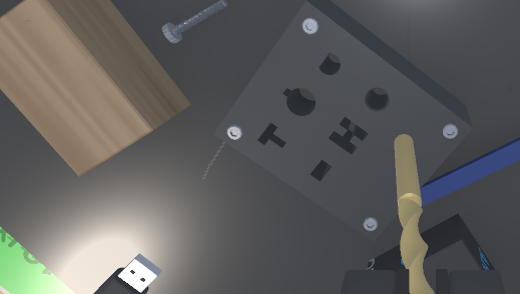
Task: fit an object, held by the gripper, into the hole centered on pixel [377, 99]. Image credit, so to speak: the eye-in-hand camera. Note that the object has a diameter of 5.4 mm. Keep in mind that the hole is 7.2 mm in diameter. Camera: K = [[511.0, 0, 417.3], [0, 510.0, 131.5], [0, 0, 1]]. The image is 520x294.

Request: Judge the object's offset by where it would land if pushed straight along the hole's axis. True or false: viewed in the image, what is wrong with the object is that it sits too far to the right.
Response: True
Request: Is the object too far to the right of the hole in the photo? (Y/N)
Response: Y
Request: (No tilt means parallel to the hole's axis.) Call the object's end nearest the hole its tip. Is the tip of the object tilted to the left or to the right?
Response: The tip is tilted to the left.
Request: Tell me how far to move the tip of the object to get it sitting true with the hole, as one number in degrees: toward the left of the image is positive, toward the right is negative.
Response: -4°
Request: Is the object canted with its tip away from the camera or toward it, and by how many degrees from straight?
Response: Tip toward the camera, 3°
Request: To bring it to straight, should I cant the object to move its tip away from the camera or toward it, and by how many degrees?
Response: Tip away from the camera, 3°
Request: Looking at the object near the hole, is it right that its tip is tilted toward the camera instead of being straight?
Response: Yes
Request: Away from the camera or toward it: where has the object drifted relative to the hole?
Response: Away from it
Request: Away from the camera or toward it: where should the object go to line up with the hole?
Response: Toward it
